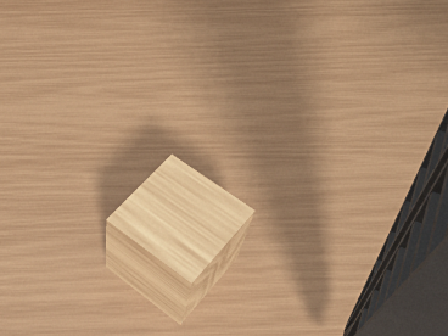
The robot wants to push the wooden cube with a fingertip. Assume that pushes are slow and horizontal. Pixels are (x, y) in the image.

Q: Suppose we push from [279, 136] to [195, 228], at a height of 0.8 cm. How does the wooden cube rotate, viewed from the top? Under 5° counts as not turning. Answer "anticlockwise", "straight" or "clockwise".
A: straight
